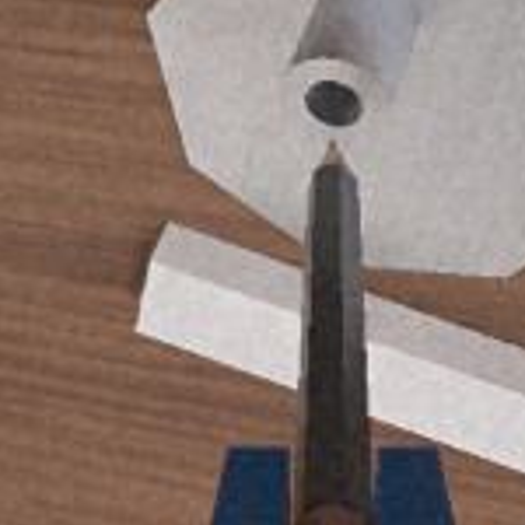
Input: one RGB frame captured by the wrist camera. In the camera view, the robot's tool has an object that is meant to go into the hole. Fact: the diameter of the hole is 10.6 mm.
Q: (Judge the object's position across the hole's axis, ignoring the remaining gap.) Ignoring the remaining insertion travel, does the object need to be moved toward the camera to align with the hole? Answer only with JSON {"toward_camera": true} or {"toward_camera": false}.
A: {"toward_camera": true}
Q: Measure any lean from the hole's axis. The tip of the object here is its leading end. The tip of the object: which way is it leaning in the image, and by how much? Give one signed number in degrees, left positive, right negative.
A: 7.3°
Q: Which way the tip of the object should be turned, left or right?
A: It should be turned to the right.
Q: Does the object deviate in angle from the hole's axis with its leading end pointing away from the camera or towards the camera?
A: Away
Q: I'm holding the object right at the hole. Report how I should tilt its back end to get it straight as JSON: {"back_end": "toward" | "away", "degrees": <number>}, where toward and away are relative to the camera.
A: {"back_end": "away", "degrees": 23.8}
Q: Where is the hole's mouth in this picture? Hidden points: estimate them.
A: [333, 104]
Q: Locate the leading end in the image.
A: [332, 142]
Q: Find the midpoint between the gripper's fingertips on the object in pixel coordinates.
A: [332, 516]
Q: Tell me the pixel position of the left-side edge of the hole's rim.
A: [305, 93]
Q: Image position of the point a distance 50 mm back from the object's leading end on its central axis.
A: [332, 270]
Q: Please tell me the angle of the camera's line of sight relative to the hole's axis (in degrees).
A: 42.5 degrees
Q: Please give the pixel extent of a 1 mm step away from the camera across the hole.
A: 4.2
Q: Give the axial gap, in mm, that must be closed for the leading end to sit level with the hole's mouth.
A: 0.3 mm
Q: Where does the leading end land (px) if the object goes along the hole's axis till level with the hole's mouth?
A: [333, 141]
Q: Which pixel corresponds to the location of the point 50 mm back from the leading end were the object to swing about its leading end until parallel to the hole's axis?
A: [251, 358]
